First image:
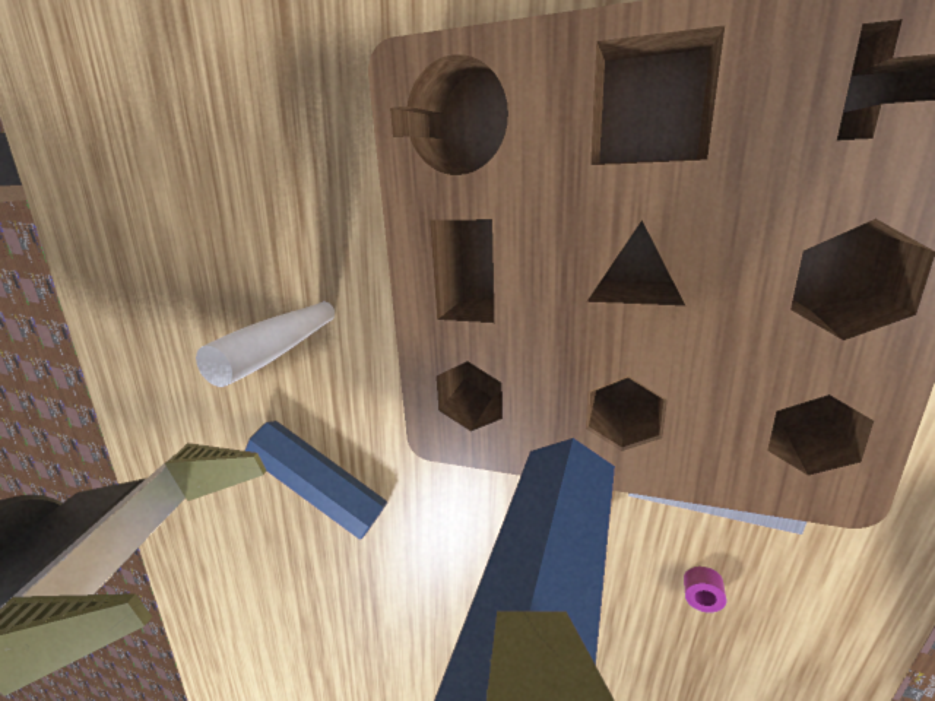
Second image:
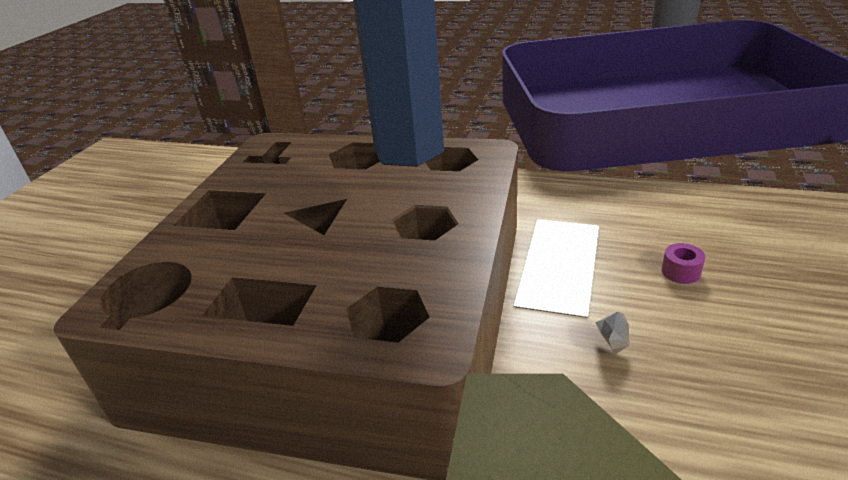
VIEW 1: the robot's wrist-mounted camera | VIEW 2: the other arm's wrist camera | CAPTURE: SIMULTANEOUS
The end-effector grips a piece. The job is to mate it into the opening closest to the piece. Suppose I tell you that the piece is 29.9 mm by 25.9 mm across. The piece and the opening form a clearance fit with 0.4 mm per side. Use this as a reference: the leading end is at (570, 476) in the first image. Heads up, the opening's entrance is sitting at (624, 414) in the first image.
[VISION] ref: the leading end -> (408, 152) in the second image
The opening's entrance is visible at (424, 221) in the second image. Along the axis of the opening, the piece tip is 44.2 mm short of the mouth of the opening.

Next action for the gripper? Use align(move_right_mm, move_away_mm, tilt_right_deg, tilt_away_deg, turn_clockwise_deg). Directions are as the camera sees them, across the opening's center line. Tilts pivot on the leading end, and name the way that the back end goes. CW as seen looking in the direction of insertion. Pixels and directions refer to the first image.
align(14.9, -1.6, 0, 0, -2)
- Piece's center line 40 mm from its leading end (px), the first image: (548, 571)
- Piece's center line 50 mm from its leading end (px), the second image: (395, 25)
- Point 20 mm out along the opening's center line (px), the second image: (420, 185)
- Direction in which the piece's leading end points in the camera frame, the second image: [0.08, 0.81, 0.58]
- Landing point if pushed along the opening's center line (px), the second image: (418, 240)
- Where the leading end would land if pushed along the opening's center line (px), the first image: (585, 411)

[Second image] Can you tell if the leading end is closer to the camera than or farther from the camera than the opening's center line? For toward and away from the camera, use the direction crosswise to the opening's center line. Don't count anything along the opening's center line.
Closer

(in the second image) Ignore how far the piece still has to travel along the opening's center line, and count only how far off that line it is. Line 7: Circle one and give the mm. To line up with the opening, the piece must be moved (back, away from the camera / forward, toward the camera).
Back, away from the camera, 14.5 mm

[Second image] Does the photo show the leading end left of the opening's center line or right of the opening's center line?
Left
